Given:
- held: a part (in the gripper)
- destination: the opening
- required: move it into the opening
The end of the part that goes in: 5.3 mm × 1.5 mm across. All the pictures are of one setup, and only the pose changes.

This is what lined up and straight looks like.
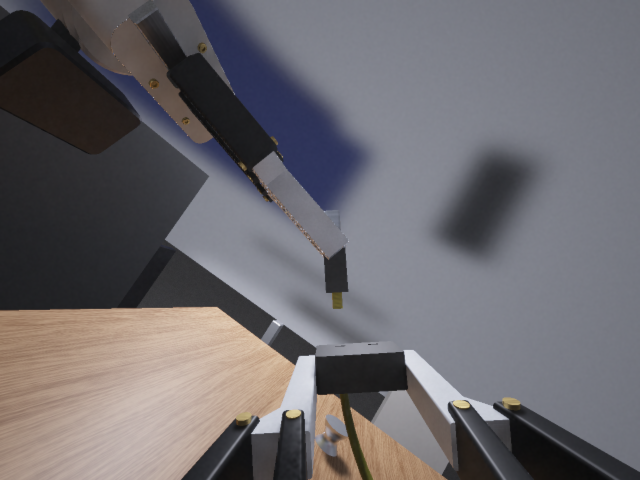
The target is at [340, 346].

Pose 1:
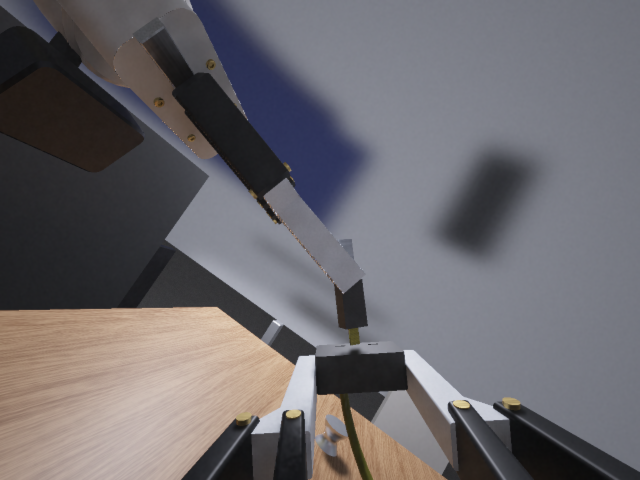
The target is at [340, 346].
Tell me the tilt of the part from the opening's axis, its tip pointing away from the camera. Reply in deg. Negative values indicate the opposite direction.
0
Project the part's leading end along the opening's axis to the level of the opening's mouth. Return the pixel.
[355, 348]
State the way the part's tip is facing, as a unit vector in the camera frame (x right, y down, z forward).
[0.10, 0.98, -0.14]

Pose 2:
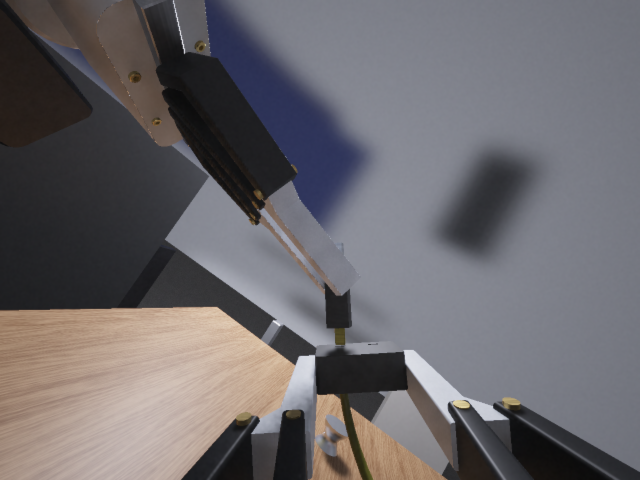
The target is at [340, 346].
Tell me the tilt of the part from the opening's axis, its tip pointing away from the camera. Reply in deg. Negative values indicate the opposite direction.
-3
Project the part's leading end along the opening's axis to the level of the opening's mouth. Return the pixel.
[340, 346]
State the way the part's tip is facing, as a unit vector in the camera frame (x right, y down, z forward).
[0.04, 0.98, -0.20]

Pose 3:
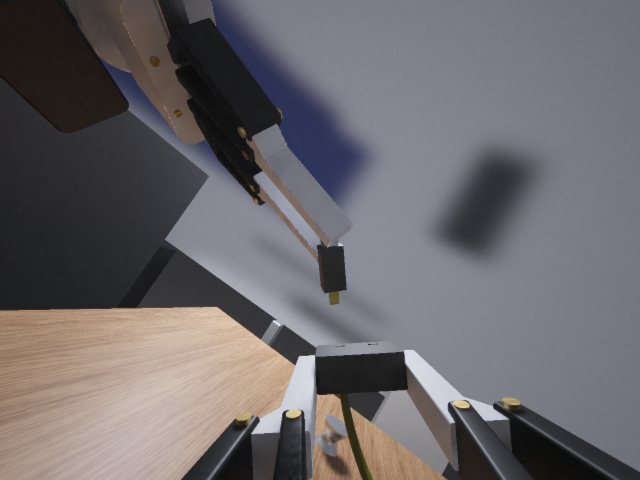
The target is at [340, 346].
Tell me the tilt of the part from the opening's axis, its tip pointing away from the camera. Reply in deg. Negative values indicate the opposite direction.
19
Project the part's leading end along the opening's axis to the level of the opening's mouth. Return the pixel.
[337, 346]
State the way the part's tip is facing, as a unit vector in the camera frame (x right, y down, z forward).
[0.09, 0.98, 0.19]

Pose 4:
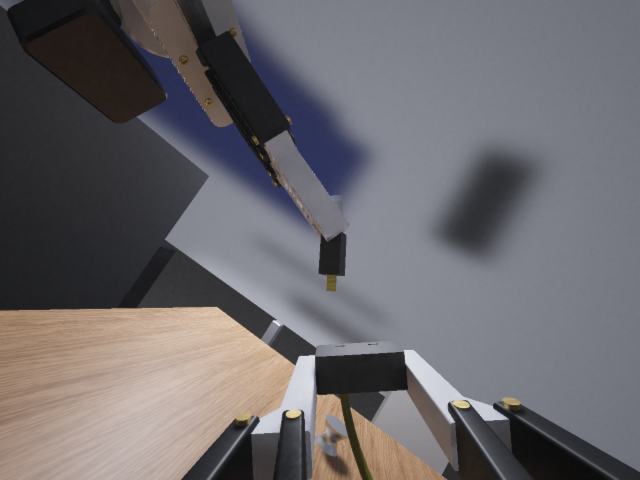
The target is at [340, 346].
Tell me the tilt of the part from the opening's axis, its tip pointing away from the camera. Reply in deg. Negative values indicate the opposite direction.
-3
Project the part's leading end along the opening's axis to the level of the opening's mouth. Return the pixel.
[334, 346]
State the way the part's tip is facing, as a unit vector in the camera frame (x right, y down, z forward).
[-0.06, 0.98, -0.20]

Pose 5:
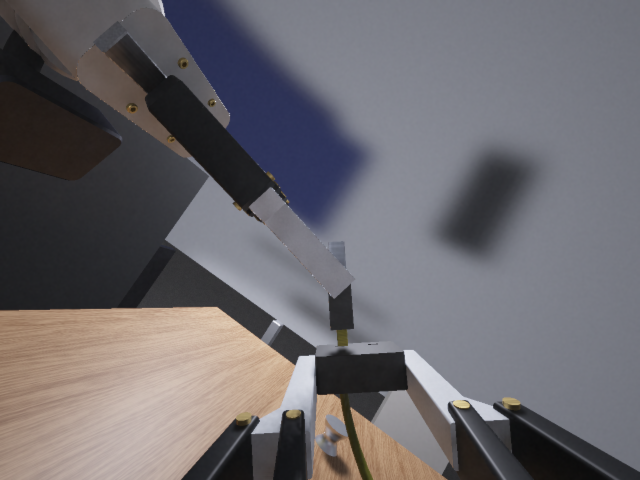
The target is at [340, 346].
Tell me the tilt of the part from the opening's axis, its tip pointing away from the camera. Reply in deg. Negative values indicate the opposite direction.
0
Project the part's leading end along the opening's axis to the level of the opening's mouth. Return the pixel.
[343, 347]
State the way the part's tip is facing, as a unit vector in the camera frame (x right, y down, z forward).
[0.06, 0.99, -0.15]

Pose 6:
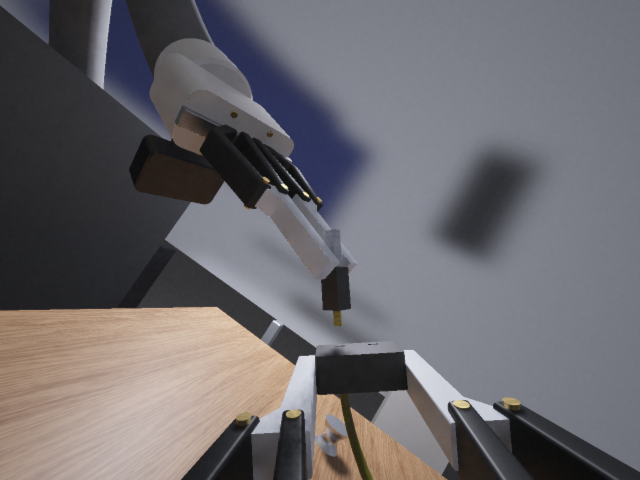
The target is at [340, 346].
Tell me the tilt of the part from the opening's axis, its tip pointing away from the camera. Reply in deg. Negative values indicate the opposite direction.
0
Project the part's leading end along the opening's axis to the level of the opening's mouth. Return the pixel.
[339, 343]
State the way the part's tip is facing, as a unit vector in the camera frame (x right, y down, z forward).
[0.06, 0.99, -0.15]

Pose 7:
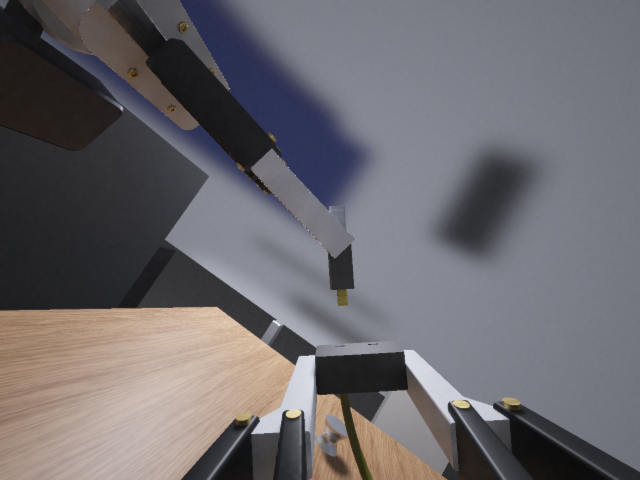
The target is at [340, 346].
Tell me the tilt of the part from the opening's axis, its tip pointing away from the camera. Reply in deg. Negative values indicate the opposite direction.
2
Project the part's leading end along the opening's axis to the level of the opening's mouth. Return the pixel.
[345, 346]
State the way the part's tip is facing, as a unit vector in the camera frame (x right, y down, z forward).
[0.06, 0.99, -0.11]
